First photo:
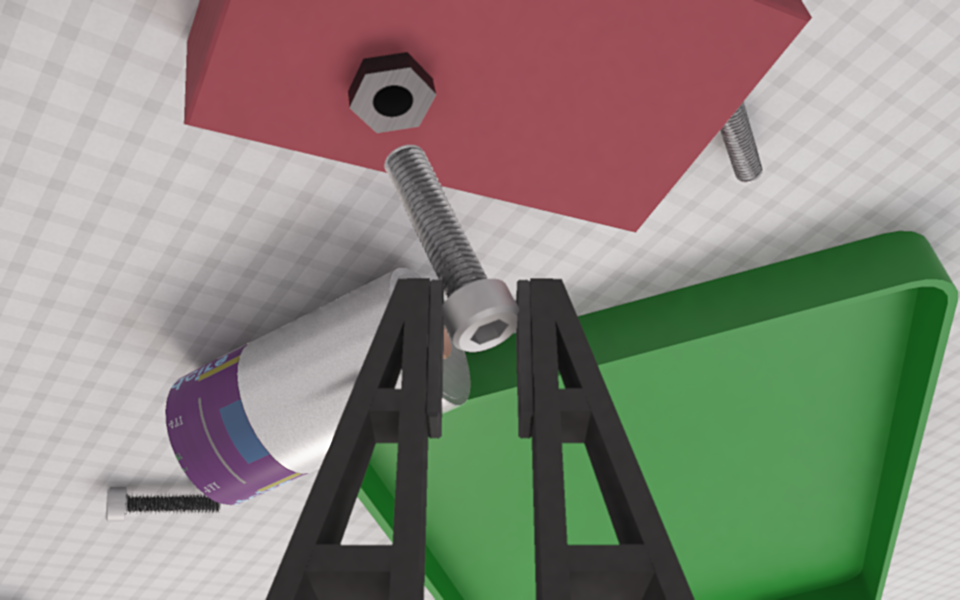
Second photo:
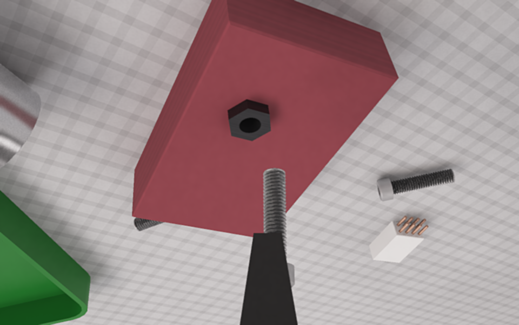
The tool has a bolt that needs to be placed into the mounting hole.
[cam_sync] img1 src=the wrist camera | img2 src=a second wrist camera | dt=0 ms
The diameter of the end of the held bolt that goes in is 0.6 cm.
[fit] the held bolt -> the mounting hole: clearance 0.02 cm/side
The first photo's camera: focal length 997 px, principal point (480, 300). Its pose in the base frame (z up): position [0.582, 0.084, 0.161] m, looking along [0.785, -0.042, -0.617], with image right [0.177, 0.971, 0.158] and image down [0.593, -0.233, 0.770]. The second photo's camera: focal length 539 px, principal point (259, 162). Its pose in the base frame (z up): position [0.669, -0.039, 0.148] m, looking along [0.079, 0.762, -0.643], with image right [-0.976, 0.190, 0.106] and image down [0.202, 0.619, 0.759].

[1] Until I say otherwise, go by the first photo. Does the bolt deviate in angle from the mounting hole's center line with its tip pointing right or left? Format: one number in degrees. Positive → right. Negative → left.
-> -13.4

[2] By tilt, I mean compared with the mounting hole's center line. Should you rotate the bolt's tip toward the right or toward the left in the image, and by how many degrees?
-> Toward the right, 13.4°

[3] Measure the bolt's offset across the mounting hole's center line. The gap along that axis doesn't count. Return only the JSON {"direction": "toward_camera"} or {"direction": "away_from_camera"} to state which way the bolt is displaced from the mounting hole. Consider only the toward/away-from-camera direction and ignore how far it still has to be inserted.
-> {"direction": "toward_camera"}

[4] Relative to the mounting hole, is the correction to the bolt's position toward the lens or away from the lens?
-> Away from the lens

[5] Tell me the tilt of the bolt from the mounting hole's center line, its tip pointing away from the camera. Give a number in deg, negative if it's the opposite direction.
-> -7.2
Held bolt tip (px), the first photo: (403, 158)
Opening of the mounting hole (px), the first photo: (393, 101)
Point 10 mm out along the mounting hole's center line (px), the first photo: (400, 145)
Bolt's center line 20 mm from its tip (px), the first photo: (458, 268)
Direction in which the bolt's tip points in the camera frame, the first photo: [-0.39, -0.78, 0.49]
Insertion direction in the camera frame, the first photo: [-0.16, -0.77, 0.62]
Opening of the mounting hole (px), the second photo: (250, 125)
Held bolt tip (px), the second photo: (274, 172)
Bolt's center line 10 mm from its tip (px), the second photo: (274, 207)
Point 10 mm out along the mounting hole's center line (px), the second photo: (253, 151)
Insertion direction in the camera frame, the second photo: [-0.11, -0.76, 0.64]
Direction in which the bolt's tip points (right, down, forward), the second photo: [0.00, -0.90, 0.44]
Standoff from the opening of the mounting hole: 18.1 mm
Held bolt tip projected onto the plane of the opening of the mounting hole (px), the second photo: (266, 123)
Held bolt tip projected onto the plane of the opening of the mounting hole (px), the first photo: (390, 76)
